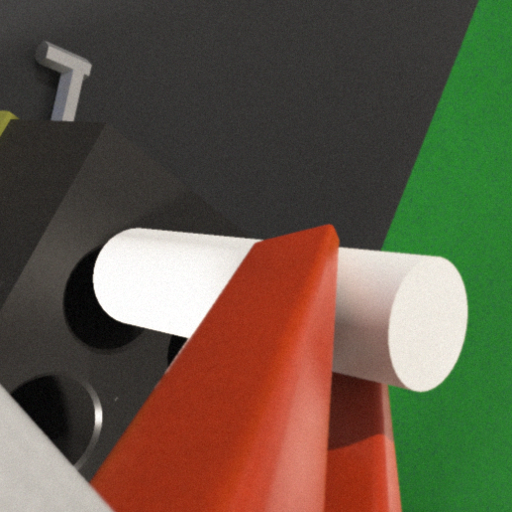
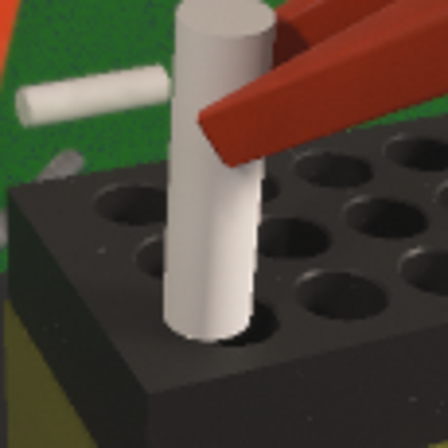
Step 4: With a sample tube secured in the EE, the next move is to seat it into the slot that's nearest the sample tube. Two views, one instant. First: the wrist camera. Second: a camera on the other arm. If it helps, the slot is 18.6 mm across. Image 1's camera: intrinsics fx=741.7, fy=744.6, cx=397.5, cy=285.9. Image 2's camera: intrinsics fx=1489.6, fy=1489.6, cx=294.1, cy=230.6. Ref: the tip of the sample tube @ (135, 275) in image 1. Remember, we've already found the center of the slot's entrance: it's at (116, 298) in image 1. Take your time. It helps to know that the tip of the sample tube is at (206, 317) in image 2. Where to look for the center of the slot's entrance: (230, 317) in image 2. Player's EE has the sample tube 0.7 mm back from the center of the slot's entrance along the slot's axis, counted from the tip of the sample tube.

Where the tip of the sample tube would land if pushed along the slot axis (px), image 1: (132, 275)
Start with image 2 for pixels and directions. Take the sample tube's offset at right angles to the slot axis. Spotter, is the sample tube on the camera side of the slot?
Yes
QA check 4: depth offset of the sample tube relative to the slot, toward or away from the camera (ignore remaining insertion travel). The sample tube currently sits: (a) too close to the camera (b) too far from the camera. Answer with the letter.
a
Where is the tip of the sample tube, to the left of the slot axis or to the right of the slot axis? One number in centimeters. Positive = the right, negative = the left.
-0.48
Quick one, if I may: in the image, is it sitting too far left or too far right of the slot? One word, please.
left
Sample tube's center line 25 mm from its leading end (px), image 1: (226, 290)
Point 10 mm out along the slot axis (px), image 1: (152, 307)
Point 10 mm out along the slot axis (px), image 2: (233, 273)
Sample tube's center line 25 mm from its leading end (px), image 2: (213, 209)
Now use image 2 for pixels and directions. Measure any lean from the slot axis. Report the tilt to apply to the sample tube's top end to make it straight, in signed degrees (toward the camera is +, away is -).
-4°
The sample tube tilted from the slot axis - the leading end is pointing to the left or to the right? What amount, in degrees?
1° left
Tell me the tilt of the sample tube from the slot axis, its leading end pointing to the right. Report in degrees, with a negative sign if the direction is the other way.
-1
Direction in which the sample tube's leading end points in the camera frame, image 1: [-0.79, -0.10, 0.61]
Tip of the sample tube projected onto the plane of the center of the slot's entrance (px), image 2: (206, 320)
